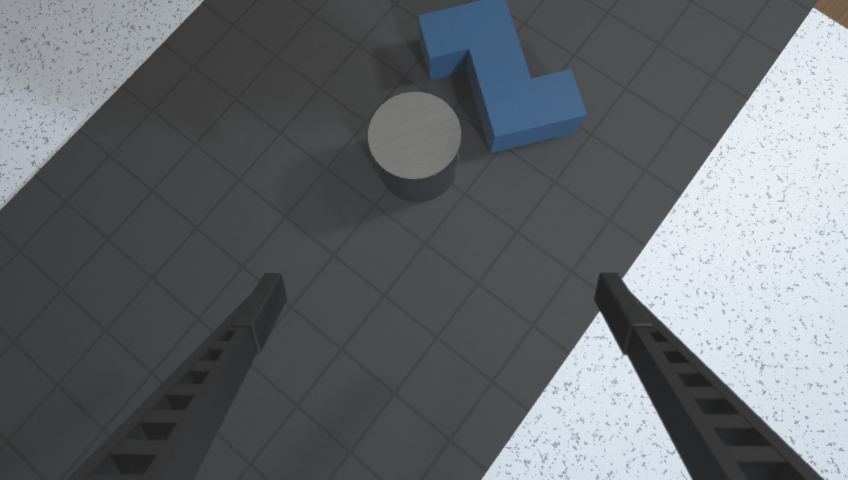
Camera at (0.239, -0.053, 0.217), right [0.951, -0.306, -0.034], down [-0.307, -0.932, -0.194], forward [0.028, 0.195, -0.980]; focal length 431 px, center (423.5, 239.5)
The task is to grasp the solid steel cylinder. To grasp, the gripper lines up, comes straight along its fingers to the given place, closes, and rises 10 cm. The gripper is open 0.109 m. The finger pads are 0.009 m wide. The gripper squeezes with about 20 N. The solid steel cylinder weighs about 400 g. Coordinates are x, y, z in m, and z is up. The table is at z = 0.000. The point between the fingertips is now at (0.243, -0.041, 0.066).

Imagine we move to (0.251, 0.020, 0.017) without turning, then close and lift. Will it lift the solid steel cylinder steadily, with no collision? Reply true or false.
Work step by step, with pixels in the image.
Open fingertips: (306, 172) and (529, 170)
Their height above the table: 0.017 m
Way in: clear.
The fingers overlap it by 0.022 m from their tips.
Width at the pads: 0.039 m
Once gripped, the pads press on it about 20° from head-on.
Weight: about 400 g
Center of mass: (416, 150)
The pads can hold that.
Answer: true

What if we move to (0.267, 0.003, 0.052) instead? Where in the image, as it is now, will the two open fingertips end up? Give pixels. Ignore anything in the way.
(328, 167) and (599, 164)

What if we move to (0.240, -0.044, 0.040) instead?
(302, 302) and (569, 302)

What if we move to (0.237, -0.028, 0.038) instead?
(289, 268) and (549, 267)

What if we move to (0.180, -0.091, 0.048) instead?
(171, 473) and (468, 477)

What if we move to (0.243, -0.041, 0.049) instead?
(299, 290) and (580, 290)

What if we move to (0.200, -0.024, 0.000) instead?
(242, 292) and (457, 292)

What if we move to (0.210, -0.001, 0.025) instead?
(226, 233) and (462, 232)
